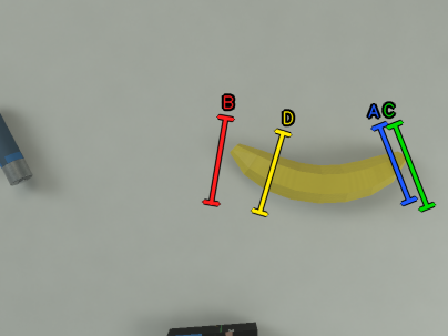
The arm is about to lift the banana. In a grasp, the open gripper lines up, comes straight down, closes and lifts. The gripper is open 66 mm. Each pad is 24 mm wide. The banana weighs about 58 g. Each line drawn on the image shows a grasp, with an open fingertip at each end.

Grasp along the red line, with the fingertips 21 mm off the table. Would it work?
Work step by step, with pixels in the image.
Open fingertips: (211, 202) and (225, 118)
Way in: clear.
Between the pads: nothing. They close 10 mm short of it.
Answer: No.
